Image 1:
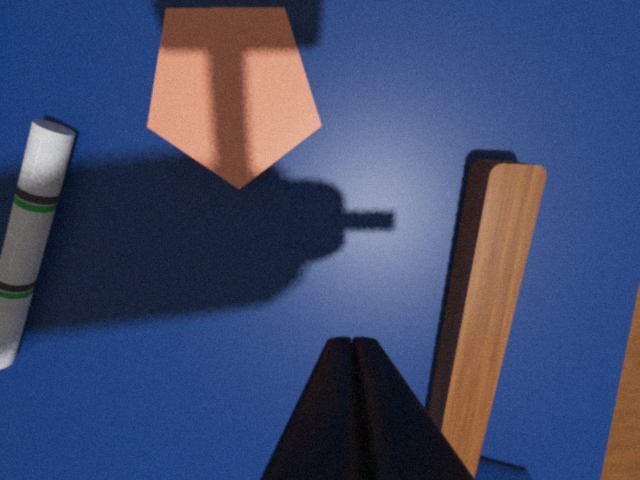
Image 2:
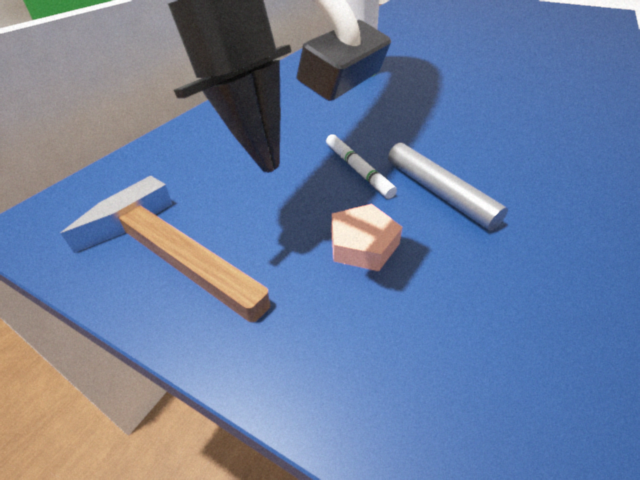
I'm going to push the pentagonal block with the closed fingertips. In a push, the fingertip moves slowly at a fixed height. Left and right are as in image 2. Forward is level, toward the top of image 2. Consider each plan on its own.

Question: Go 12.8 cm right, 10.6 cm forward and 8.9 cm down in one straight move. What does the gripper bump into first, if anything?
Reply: The marker

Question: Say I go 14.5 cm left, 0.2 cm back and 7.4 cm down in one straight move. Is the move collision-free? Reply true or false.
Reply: false

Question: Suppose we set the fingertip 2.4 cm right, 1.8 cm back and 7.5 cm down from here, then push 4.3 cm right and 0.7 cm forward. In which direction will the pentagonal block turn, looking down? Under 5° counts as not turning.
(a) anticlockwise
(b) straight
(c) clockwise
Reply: b

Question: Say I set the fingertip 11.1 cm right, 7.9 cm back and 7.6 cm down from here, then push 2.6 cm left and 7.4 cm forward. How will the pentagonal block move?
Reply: It slides along with almost no turn.

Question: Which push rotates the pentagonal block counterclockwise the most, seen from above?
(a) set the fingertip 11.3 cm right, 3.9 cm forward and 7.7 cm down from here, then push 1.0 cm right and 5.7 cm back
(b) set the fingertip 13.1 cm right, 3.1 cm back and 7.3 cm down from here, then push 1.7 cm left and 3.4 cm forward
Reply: (b)
